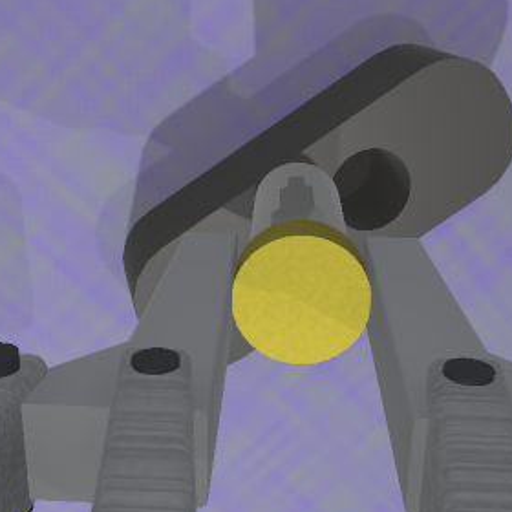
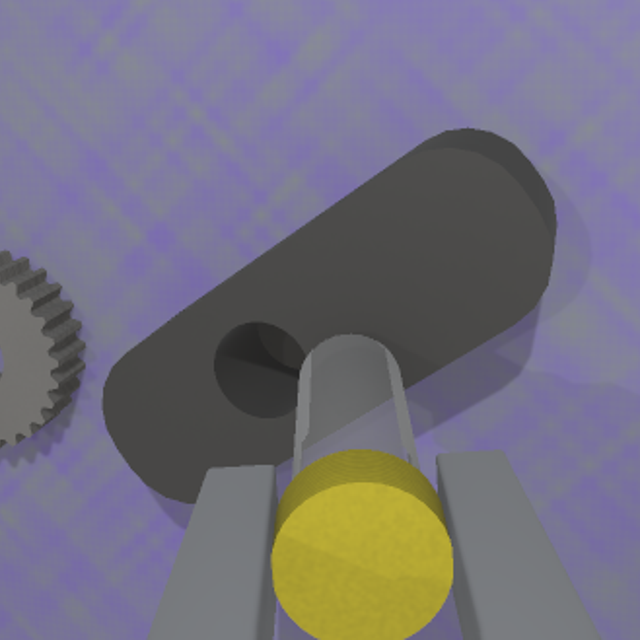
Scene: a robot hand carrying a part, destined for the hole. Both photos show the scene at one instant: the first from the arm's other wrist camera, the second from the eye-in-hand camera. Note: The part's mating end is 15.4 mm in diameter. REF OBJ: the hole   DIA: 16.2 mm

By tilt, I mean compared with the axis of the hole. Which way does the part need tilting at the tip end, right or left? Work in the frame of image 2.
Right

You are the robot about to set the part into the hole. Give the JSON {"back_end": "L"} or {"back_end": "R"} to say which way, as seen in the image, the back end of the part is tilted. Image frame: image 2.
{"back_end": "R"}

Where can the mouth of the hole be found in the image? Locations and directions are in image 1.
(370, 190)

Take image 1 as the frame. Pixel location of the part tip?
(296, 202)

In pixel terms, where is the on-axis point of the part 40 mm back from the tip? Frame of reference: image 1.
(300, 283)

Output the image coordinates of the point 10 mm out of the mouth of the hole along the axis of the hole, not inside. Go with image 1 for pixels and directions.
(390, 205)

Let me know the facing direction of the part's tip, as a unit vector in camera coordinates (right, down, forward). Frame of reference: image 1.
[0.07, -0.36, 0.93]

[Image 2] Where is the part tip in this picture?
(349, 380)

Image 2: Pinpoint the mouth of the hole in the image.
(261, 370)

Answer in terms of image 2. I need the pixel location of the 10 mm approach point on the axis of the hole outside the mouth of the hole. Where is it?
(238, 396)

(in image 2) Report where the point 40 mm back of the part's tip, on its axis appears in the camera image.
(359, 529)

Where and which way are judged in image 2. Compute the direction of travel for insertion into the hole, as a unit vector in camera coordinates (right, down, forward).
[0.26, -0.18, 0.95]

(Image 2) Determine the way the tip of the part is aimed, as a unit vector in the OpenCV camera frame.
[-0.01, -0.18, 0.98]

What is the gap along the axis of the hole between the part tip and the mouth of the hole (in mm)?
3.3 mm

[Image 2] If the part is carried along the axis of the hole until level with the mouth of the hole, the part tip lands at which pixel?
(355, 371)

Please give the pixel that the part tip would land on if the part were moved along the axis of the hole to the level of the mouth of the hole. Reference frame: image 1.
(292, 197)
